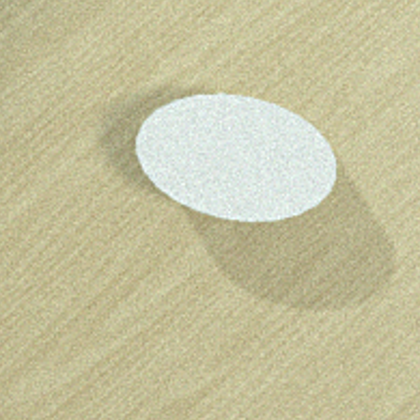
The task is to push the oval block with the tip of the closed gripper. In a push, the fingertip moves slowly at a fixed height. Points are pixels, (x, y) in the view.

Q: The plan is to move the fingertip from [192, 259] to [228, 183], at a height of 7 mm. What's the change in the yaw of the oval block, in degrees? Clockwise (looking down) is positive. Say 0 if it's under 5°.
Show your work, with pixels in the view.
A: In the view, it goes mostly up.
The center of mass is at [240, 156].
The push's line passes through the center of mass.
Pushing up, through the center of mass, slides it with almost no turn.
Answer: 0
